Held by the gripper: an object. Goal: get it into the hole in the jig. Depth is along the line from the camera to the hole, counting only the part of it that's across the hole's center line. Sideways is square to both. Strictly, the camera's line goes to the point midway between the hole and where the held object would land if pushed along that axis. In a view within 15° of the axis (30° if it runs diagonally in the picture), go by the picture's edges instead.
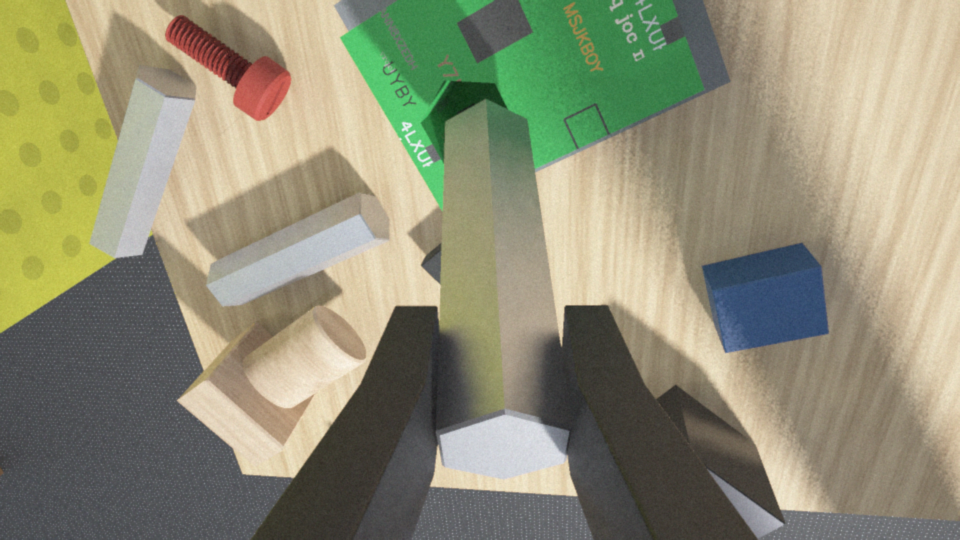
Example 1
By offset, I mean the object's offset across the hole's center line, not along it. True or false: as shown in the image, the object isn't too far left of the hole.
True
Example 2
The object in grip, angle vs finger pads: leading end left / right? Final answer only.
Left
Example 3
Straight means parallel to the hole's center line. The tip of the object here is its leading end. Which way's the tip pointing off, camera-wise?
Toward the camera.
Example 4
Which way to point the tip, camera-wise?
Away from the camera.
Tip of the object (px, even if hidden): (486, 139)
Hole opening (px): (468, 126)
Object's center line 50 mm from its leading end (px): (494, 281)
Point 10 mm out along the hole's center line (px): (462, 135)
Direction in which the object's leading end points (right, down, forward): [-0.02, -0.73, 0.68]
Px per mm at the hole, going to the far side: 3.5
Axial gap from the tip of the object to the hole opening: 12.2 mm
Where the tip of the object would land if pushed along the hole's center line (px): (492, 127)
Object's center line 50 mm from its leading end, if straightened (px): (451, 212)
